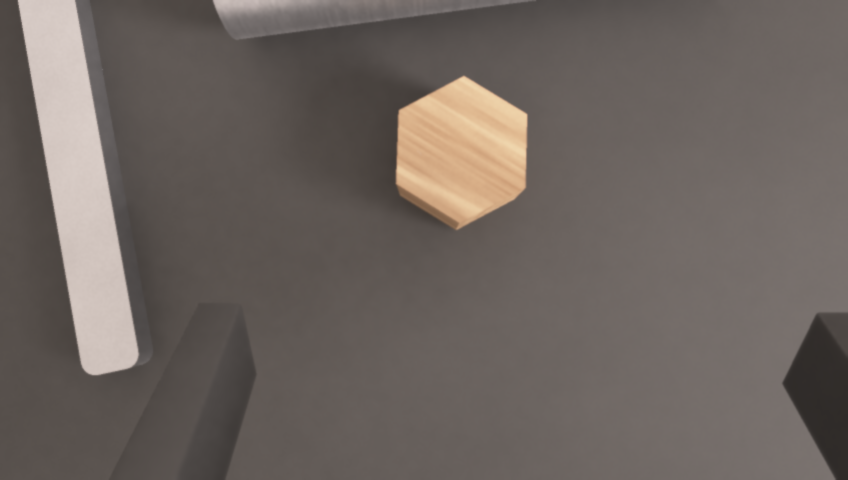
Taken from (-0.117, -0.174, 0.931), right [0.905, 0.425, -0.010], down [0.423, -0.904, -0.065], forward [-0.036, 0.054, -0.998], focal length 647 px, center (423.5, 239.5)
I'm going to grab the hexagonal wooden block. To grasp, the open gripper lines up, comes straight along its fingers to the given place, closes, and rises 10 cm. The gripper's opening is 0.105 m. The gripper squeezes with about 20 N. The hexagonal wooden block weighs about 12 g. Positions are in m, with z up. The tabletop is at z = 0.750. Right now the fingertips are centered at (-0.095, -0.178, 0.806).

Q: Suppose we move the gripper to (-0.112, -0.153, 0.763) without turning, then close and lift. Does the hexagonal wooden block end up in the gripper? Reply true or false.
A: false
